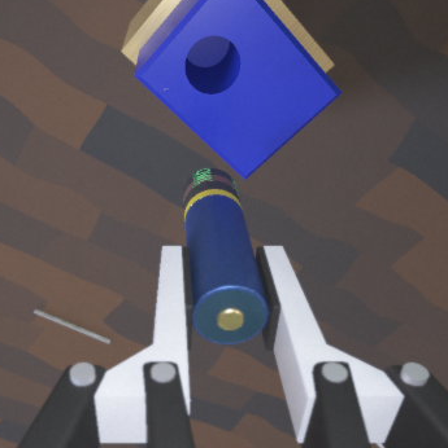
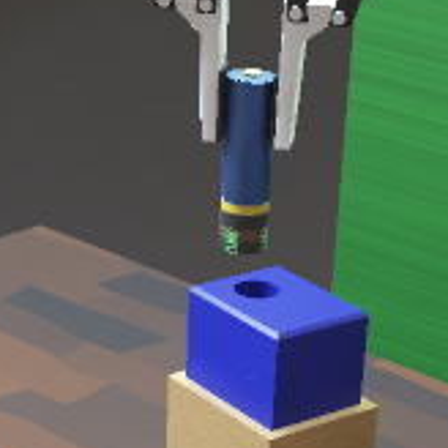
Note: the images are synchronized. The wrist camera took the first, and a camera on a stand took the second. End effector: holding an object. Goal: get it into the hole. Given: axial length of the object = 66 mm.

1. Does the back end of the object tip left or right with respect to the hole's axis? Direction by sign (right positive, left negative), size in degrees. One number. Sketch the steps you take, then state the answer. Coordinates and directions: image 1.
Tip at (209, 192)
50 mm back along its center line: (224, 280)
If it were straight, that would be at (222, 279)
The difference has a component of 1.4 px right
At about 3.86 px/mm, that's 1.4 / 3.86 = 0.4 mm
Its back end leans asin(0.4 / 50) = 0° that way
Answer: 0
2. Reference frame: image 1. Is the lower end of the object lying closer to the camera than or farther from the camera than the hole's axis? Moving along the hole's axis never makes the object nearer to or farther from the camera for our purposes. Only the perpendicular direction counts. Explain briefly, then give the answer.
Image 1: tip at (209, 192), hole at (212, 65)
Image 2: tip at (242, 246), hole at (256, 289)
Let g be the gap along the axis, d the offset away from image 1's camera, and s the offset to the right in image 1
s ≈ -9.5 mm
In image 1 it looks 37.8 mm out along the axis: 0.25 g + 0.96 d + 0.1 s = 37.8
In image 2 it looks 15.8 mm out along the axis: 0.93 g - 0.38 d + 0.04 s = 15.8
Solving: g = 30.6 mm, d = 32.4 mm
Answer: farther
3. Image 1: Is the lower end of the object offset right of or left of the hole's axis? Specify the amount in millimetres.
left, 9.5 mm
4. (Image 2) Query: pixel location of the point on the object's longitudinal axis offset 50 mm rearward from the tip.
(250, 116)
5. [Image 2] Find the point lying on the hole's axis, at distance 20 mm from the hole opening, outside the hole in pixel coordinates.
(259, 242)
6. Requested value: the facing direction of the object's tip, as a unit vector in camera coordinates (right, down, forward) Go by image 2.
[-0.06, 0.84, 0.55]
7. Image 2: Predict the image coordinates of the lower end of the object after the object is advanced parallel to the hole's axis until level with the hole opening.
(238, 320)
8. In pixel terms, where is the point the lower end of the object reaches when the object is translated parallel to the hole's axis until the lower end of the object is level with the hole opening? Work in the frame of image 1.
(204, 157)
